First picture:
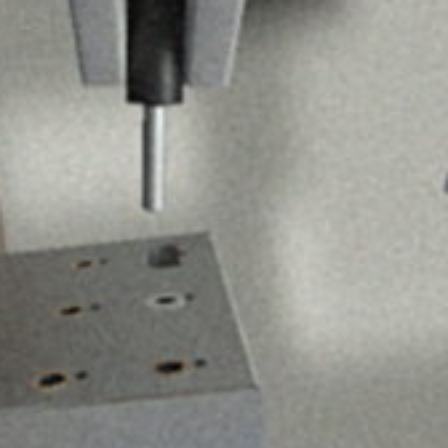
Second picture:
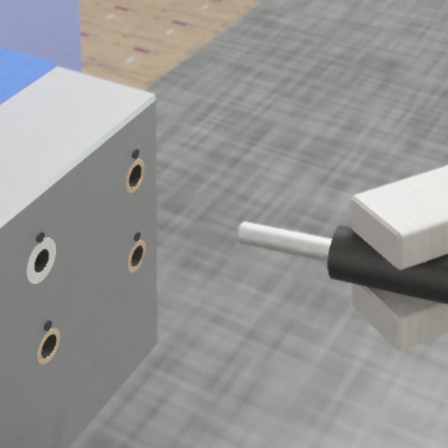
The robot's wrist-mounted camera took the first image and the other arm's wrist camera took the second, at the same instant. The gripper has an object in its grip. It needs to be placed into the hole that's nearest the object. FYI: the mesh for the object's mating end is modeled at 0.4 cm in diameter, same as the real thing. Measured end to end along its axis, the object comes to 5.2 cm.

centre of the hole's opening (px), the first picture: (169, 367)
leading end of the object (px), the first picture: (153, 210)
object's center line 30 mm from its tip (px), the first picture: (155, 24)
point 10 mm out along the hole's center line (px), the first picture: (163, 312)
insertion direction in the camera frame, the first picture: [0.11, 0.96, 0.26]
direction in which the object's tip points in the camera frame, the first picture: [-0.01, 0.95, 0.30]
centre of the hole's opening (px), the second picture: (135, 175)
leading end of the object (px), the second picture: (239, 232)
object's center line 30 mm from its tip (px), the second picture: (407, 266)
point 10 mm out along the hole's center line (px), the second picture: (179, 190)
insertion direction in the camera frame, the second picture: [-0.84, -0.26, 0.47]
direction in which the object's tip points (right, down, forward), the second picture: [-0.86, -0.13, 0.50]
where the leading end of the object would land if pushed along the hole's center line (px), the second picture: (118, 190)
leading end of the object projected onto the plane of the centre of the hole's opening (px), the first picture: (169, 352)
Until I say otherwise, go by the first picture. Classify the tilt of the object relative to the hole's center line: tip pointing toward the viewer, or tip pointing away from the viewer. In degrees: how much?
away, 3°
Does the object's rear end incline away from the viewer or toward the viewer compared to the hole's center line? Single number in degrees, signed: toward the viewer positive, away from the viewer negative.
3
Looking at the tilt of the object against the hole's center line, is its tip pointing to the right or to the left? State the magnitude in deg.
left, 7°
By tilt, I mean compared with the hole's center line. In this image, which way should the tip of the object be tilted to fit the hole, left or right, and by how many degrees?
Right, 7 degrees
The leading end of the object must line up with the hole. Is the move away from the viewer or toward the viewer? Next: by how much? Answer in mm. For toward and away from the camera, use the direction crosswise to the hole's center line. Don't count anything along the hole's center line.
toward, 6.0 mm
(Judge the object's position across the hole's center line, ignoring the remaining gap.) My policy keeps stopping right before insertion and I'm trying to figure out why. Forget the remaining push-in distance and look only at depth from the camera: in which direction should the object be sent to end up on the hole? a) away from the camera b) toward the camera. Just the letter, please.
b
